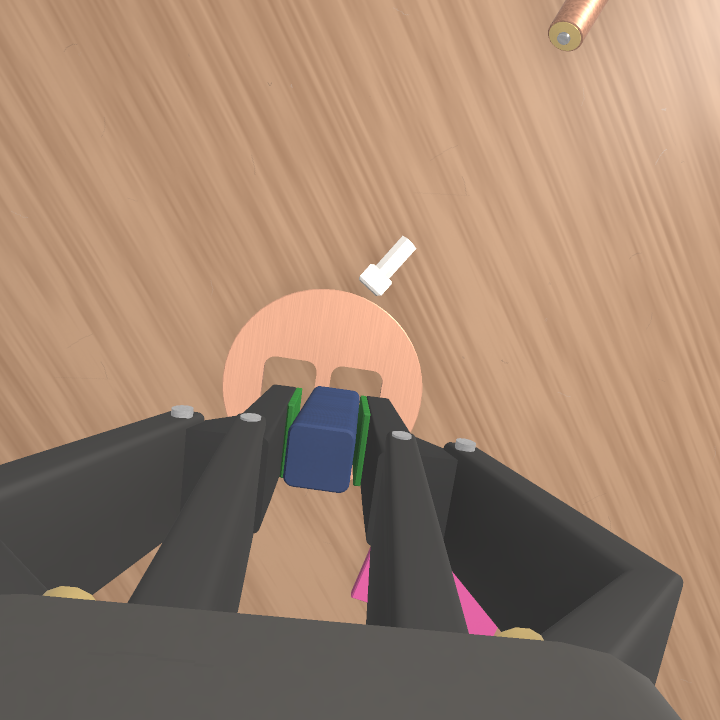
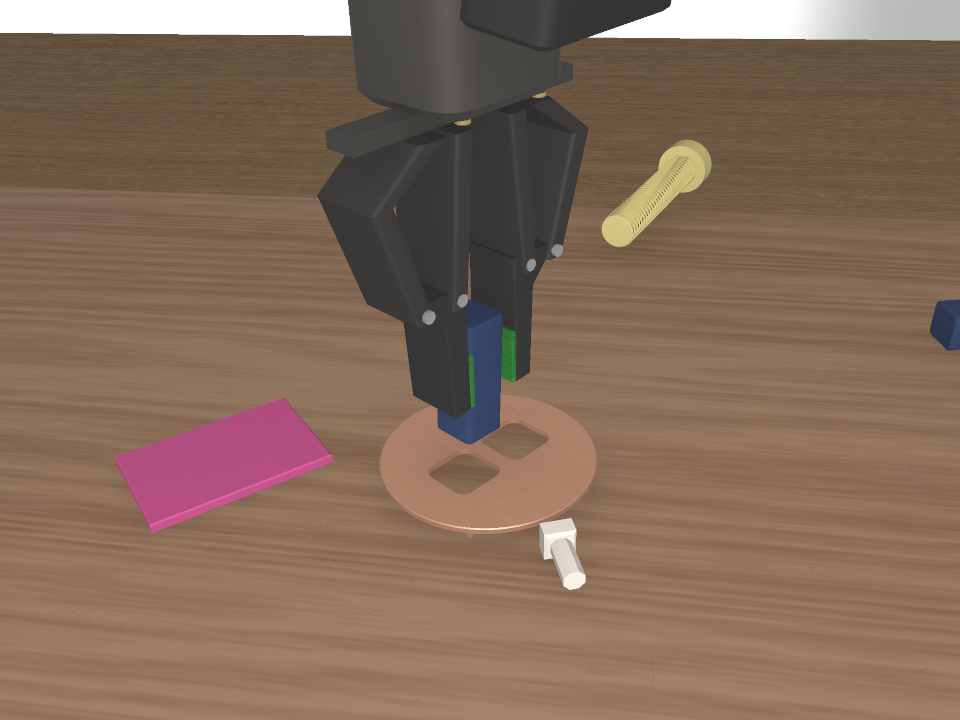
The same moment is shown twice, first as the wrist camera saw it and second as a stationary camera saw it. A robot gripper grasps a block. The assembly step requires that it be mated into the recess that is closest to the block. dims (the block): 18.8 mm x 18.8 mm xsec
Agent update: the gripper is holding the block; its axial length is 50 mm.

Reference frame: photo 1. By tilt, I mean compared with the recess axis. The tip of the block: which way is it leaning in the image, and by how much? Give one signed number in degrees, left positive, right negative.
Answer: -4°
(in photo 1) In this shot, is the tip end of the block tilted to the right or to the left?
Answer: It's tilted to the right.
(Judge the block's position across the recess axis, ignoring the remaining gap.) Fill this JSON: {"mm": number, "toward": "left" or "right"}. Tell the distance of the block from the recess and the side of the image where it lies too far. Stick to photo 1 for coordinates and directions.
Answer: {"mm": 8, "toward": "left"}
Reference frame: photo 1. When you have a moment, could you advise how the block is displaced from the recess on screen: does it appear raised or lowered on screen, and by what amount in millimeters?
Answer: Lowered, 3 mm
